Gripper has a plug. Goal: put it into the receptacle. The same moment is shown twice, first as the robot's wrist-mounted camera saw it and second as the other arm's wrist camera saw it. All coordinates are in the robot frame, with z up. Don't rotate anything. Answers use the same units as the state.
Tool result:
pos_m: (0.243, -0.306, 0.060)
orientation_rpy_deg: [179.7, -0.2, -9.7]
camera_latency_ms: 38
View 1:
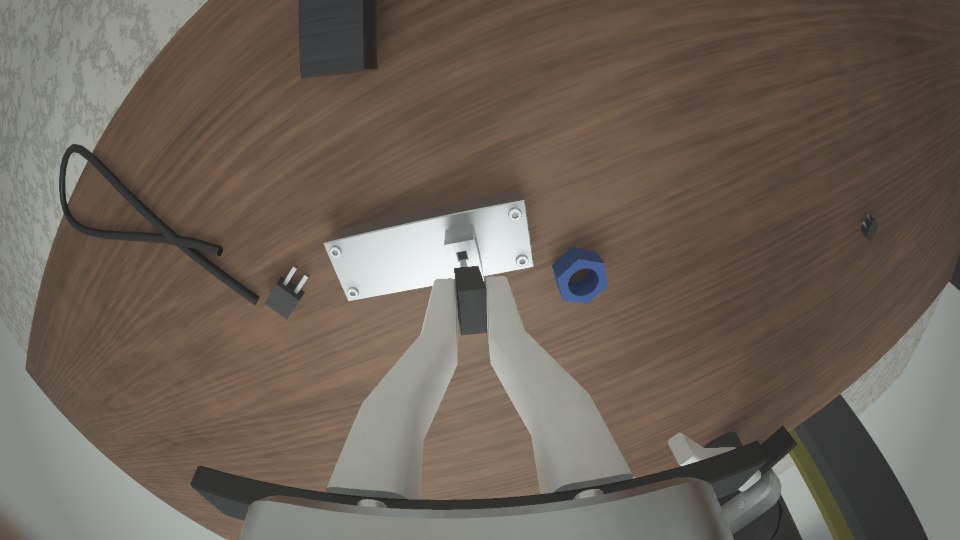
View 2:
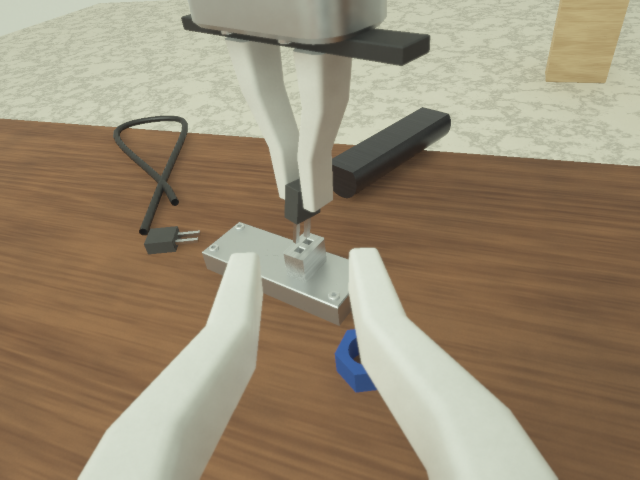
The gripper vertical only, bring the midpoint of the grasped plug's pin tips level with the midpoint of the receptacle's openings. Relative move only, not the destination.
(0.000, 0.000, -0.005)
